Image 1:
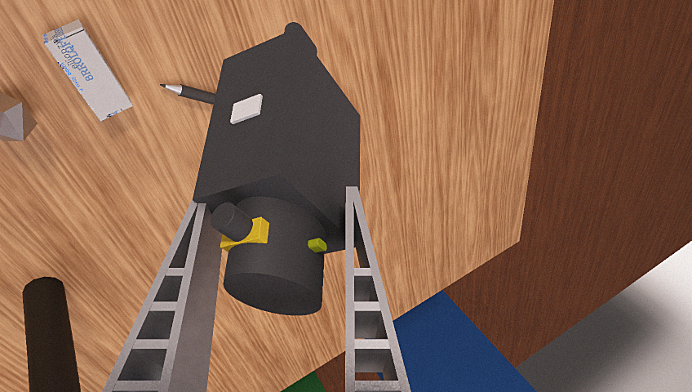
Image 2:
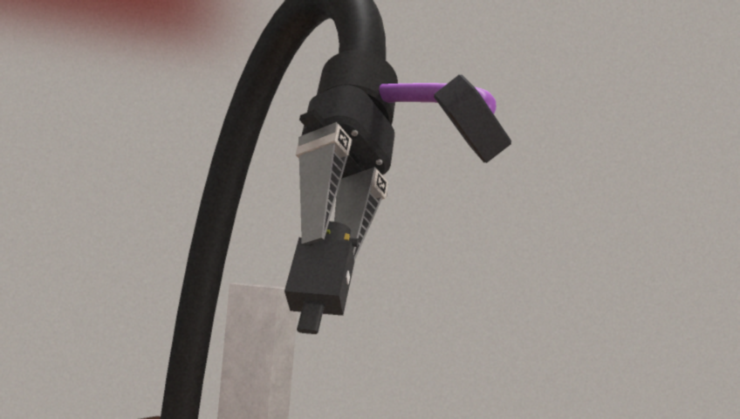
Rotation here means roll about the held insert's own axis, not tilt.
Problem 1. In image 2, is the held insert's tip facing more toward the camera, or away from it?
toward

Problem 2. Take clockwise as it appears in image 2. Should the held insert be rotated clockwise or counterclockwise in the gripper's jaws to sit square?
counterclockwise

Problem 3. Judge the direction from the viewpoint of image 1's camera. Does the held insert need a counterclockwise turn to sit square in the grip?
no

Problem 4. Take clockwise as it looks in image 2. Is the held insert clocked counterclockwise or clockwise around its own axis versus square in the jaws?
clockwise
